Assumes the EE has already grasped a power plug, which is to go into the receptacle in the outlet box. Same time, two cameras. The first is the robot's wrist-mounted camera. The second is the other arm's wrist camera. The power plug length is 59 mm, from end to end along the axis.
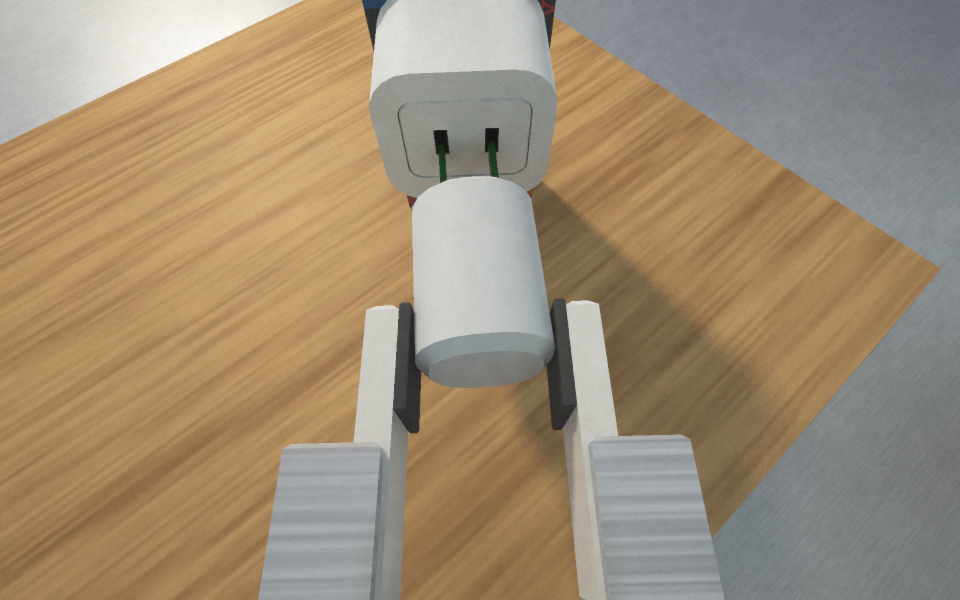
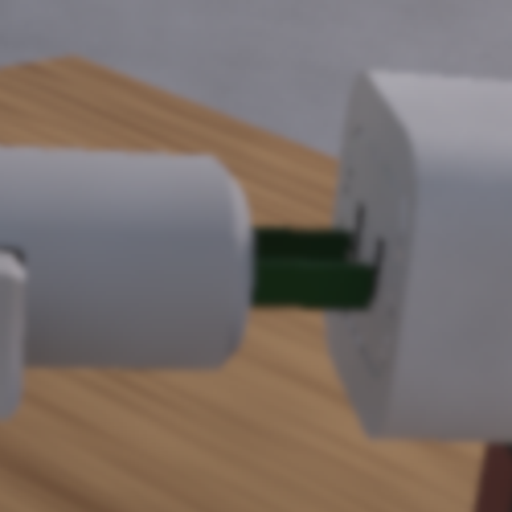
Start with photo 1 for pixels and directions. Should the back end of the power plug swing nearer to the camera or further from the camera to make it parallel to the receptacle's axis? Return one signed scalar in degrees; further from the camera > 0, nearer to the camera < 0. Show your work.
Tip at (466, 151)
50 mm back along its center line: (482, 328)
If it were straight, that would be at (472, 328)
The difference has a component of 0.0 px nearer to the camera
At about 1.92 px/mm, that's 0.0 / 1.92 = 0.0 mm
Its back end leans asin(0.0 / 50) = 0° that way
So: 0
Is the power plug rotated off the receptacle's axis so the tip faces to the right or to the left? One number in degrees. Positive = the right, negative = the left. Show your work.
Tip at (466, 151)
50 mm back along its center line: (482, 328)
If it were straight, that would be at (472, 328)
The difference has a component of 10.0 px to the right
At about 4.74 px/mm, that's 10.0 / 4.74 = 2.1 mm
Its back end leans asin(2.1 / 50) = 2° that way, so its tip points to the left
So: -2
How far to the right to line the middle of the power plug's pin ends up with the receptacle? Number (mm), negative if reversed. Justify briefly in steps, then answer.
Tip at (466, 151), receptacle at (466, 141)
Gap along the axis ≈ 0.4 mm
Pushed straight in, it lands at (466, 149)
Its miss has a component of 0.3 px to the left
Scale that way ≈ 3.91 px/mm
Offset = 0.3 / 3.91 = 0.1 mm
So: 0.1
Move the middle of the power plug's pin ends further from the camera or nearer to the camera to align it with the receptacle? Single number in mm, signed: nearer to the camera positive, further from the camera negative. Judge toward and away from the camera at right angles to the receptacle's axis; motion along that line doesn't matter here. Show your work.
Photo 1: tip at (466, 151), receptacle at (466, 141)
Photo 2: tip at (361, 269), receptacle at (367, 250)
Let g be the gap along the axis, d the offset away from photo 1's camera, and s the offset to the right in photo 1
s ≈ -0.1 mm
In photo 1 it looks 2.4 mm out along the axis: 0.7 g + 0.71 d = 2.4
In photo 2 it looks 2.7 mm across the axis (down is positive): 0.93 d + 0.37 s = 2.7
Solving: g = 0.4 mm, d = 2.9 mm
So: 2.9
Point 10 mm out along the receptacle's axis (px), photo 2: (295, 246)
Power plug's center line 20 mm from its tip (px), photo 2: (218, 265)
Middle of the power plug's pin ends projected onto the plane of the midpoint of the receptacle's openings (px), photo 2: (364, 269)
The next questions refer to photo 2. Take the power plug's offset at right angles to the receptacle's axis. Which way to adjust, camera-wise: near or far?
Near.
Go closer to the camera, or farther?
Closer.
